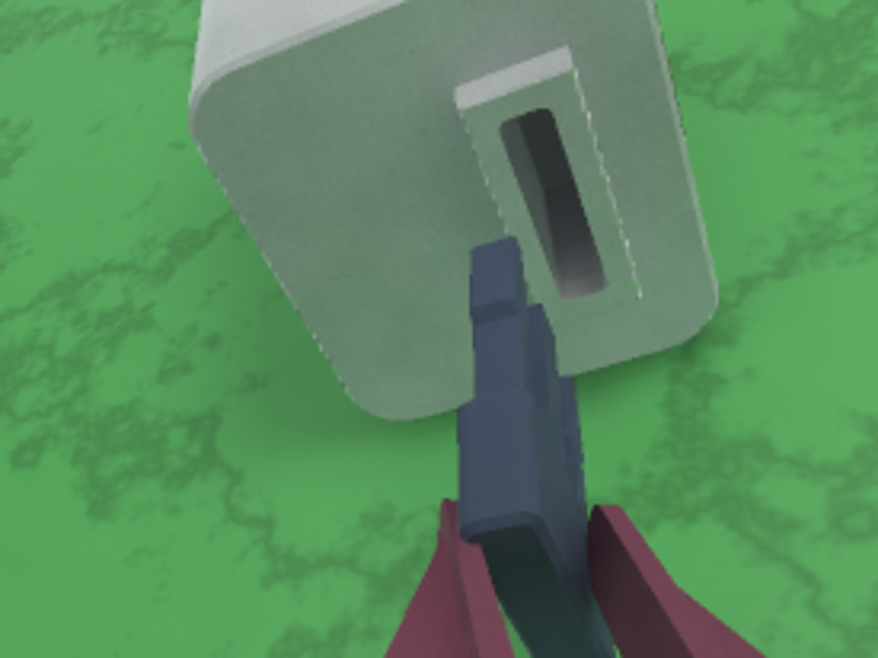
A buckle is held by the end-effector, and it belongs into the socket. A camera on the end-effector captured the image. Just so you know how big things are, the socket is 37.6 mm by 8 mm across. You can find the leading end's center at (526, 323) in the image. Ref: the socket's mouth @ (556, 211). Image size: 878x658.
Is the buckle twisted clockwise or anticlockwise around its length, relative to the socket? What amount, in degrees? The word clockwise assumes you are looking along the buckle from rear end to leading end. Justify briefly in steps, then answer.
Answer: Across its leading end, its midline runs from (504, 328) to (548, 317)
Matched to the socket, that would run from (504, 328) to (548, 317)
So it's rolled about 0°
Answer: 0°

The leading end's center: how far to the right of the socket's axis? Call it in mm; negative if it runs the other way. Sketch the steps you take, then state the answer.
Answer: Leading end at (526, 323), socket at (556, 211)
Gap along the axis ≈ 22.6 mm
Pushed straight in, it lands at (511, 222)
Its miss has a component of 46.0 px to the left
Scale that way ≈ 6.57 px/mm
Offset = 46.0 / 6.57 = 7.0 mm
Answer: -7.0

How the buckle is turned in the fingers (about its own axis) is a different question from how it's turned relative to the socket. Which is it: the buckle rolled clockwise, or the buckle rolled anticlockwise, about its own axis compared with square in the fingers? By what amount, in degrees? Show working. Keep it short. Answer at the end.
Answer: Across its leading end, its midline runs from (504, 328) to (548, 317)
Square in the fingers, that would run from (503, 321) to (548, 324)
So it's rolled about 25° anticlockwise
Answer: anticlockwise, 25°

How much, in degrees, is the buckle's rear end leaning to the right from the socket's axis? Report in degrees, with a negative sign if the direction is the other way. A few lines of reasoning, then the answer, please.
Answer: Leading end at (526, 323)
30 mm back along its center line: (536, 487)
If it were straight, that would be at (549, 484)
The difference has a component of 12.7 px to the left
At about 7.86 px/mm, that's 12.7 / 7.86 = 1.6 mm
Its rear end leans asin(1.6 / 30) = 3° that way, so its leading end points to the right
Answer: -3

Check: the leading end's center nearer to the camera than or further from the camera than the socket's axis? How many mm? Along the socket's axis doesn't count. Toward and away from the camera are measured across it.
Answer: further, 0.3 mm

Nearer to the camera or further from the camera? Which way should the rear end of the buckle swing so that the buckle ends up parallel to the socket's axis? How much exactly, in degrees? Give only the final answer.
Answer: nearer, 1°

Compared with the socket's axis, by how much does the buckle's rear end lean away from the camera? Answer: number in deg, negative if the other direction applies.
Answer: 1
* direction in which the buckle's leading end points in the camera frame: [0.05, -0.80, 0.59]
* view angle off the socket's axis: 39°
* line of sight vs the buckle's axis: 45°
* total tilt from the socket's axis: 3°
